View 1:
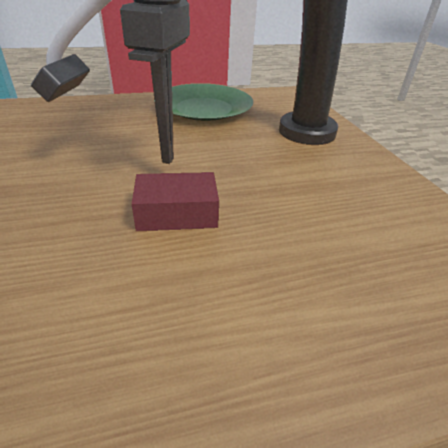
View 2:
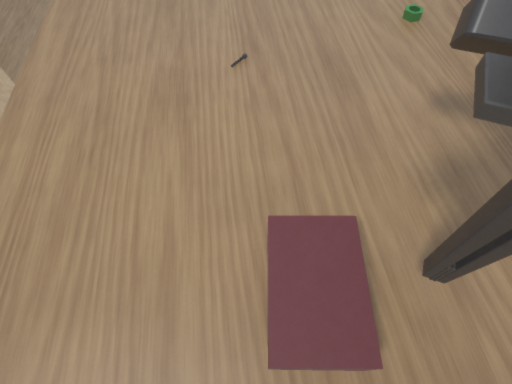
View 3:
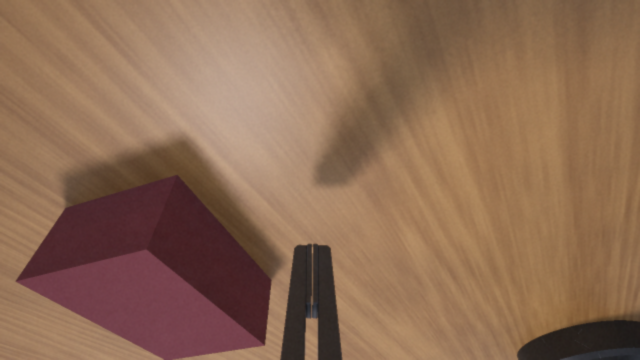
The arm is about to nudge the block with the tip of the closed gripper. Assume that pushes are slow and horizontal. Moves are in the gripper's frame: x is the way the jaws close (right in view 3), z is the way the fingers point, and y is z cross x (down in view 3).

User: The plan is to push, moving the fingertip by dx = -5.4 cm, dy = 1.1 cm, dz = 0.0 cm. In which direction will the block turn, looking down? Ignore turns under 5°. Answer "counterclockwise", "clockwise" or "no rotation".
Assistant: counterclockwise

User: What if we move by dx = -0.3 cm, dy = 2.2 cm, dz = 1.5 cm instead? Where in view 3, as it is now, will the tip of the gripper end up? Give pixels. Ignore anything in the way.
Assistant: [305, 250]

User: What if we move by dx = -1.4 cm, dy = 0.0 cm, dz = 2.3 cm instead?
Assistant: [279, 204]

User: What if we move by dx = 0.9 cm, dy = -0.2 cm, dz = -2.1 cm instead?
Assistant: [339, 303]

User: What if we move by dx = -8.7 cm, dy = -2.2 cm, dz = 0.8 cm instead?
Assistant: [48, 190]

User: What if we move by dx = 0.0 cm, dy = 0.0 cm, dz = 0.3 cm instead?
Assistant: [312, 243]
